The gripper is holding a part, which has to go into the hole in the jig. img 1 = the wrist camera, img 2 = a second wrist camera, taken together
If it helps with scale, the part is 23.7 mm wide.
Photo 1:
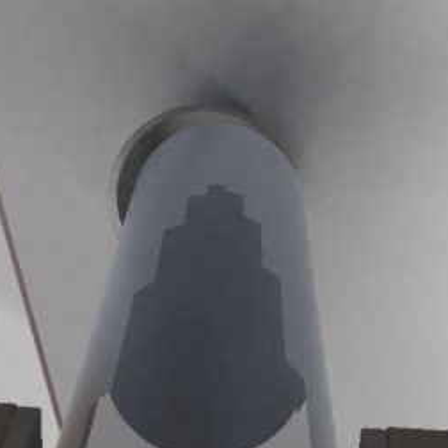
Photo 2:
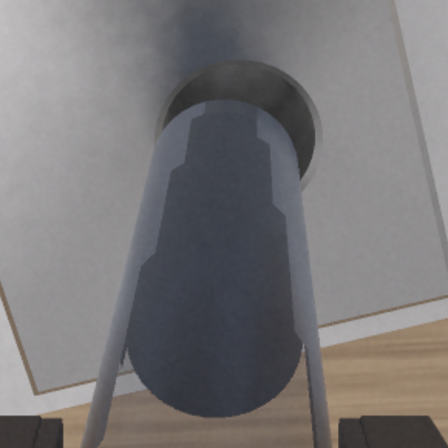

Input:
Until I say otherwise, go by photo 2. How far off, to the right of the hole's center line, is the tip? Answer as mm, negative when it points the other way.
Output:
-3
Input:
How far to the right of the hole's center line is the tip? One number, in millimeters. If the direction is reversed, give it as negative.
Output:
-3
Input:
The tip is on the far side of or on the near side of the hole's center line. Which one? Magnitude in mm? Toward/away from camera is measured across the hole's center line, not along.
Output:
Far side, 2 mm
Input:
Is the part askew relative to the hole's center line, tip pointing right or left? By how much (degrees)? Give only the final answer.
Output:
Right, 2°
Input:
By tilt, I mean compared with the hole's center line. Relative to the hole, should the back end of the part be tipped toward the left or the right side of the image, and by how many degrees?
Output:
Toward the right side, 2 degrees
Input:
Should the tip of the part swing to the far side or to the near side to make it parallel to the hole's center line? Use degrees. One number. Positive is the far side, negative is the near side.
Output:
-1
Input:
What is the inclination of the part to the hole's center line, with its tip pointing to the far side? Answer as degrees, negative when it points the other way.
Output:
1
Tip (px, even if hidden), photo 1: (218, 205)
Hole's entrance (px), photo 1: (203, 201)
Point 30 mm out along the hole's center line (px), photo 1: (187, 260)
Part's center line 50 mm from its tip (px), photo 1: (208, 330)
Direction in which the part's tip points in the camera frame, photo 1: [0.02, -0.36, 0.93]
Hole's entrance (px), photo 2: (238, 141)
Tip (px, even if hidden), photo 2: (224, 168)
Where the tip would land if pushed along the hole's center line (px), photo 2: (223, 151)
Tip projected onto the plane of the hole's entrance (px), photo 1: (221, 190)
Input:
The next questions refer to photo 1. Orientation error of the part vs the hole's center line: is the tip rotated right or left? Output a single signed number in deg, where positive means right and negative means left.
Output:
-2
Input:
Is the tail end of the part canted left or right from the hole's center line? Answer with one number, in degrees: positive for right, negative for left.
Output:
2
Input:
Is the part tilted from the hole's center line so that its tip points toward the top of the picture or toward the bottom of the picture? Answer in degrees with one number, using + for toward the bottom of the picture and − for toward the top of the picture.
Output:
-1
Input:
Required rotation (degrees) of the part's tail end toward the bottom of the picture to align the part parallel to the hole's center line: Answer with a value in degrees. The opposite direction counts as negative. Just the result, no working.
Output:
-1
